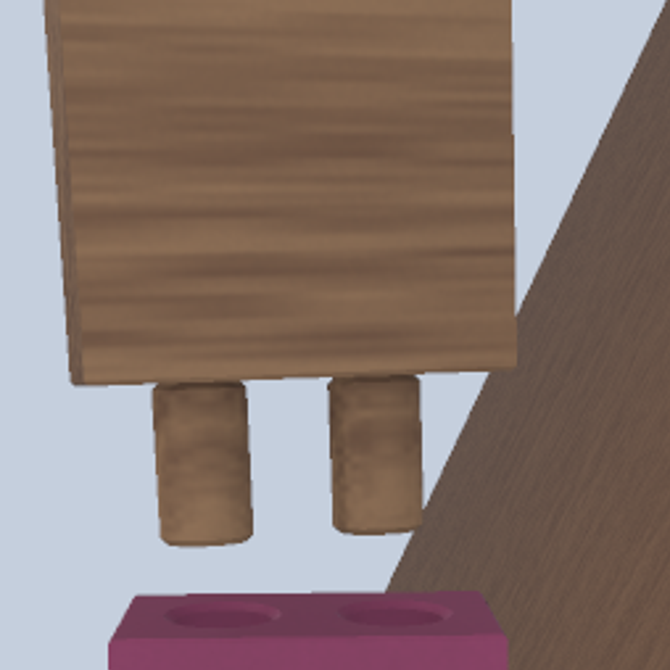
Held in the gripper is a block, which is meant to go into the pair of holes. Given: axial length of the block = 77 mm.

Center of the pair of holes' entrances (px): (308, 613)
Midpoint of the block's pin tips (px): (294, 536)
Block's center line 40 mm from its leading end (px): (274, 84)
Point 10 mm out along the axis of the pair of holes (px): (307, 509)
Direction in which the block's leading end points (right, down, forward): [0.04, 0.98, 0.18]
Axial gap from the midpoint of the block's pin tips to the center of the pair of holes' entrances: 8 mm
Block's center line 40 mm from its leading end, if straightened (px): (288, 79)
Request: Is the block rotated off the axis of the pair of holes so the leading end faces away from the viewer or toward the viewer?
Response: Toward
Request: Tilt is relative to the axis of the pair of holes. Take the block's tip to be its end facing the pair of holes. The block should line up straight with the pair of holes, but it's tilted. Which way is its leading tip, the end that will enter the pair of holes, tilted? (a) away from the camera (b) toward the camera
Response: b
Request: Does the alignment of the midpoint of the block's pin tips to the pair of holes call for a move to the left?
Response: No
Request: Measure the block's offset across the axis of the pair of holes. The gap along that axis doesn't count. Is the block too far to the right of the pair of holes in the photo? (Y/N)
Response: N
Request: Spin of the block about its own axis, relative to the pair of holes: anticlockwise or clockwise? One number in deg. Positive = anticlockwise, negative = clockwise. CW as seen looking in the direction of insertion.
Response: 13.4
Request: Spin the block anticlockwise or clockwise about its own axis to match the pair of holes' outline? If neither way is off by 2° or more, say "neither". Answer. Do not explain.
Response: Clockwise
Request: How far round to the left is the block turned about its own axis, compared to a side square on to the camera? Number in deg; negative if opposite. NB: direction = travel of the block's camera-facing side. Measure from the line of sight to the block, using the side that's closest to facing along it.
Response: -12.6
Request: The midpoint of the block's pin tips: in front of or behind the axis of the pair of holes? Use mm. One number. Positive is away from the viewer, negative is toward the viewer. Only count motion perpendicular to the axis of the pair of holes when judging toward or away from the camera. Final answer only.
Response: -2
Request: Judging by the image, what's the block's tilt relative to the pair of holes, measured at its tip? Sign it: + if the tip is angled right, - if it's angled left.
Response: 1.7°
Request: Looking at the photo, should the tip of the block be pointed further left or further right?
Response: It should be pointed further left.
